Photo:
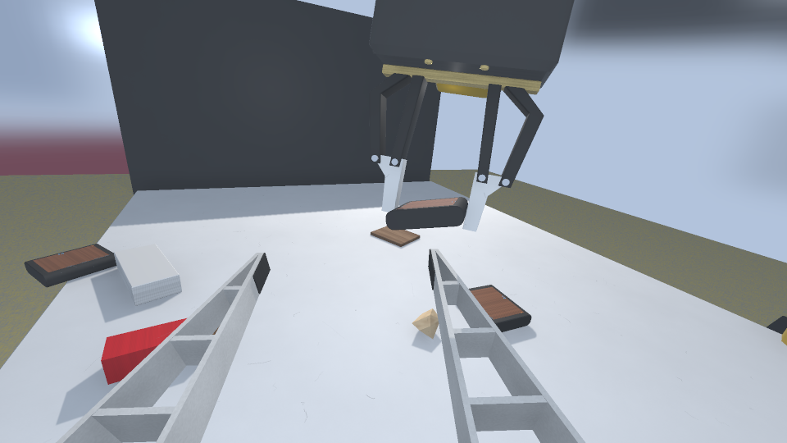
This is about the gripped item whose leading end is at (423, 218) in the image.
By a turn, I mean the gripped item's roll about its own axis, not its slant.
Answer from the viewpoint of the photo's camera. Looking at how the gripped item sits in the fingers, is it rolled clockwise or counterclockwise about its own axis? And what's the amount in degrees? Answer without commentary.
17 degrees counterclockwise
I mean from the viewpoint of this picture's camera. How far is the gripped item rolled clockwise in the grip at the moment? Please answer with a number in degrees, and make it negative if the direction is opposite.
-17
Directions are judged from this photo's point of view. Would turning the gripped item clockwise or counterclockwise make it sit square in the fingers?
clockwise
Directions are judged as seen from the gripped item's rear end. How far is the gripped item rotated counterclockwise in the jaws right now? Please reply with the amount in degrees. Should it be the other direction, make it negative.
-17
